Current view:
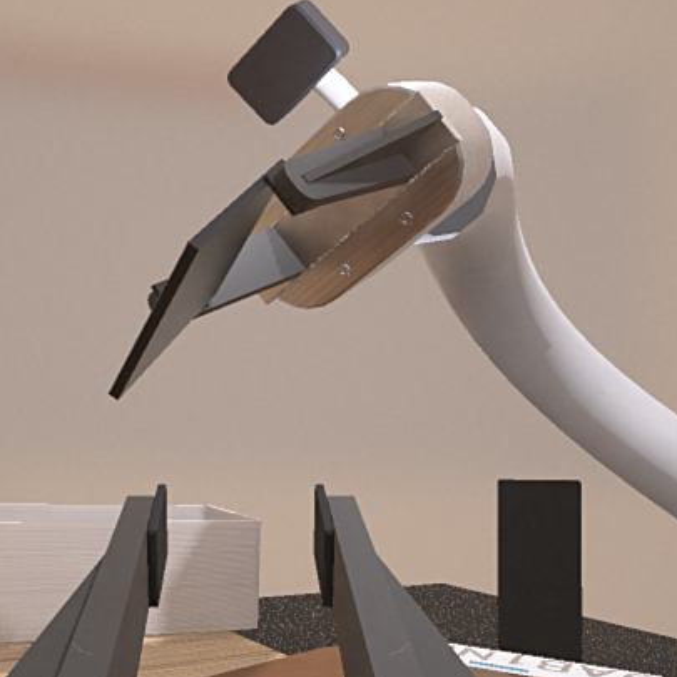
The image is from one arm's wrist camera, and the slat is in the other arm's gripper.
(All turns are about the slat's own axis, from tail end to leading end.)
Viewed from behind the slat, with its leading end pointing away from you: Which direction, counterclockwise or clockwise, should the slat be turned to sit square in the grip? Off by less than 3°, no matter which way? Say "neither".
counterclockwise

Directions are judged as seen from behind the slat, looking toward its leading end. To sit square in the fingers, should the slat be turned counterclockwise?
yes
